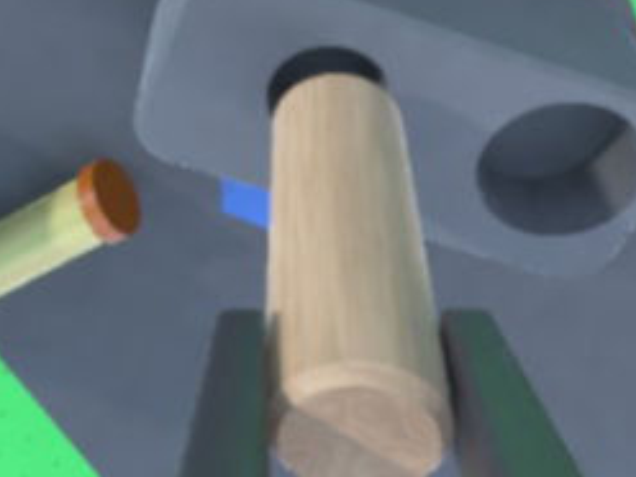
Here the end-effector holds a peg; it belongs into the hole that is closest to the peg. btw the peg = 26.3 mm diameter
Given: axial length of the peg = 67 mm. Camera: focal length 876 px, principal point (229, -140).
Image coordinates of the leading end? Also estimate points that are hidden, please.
(336, 121)
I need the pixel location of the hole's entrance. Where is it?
(328, 98)
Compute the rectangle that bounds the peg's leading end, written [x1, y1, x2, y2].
[283, 76, 390, 163]
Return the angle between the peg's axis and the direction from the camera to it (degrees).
39°
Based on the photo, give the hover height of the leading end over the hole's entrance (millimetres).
7.8 mm
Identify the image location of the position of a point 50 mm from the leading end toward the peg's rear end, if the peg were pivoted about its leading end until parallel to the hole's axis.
(362, 333)
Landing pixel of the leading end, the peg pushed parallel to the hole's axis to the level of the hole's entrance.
(333, 97)
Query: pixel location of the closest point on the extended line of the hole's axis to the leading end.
(330, 122)
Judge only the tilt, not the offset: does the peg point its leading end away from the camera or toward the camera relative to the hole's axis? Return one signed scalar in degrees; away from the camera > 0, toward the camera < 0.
0
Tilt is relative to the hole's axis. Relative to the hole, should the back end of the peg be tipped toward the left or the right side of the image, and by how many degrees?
Toward the right side, 2 degrees
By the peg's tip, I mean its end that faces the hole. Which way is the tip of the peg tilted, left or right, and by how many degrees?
Right, 2 degrees
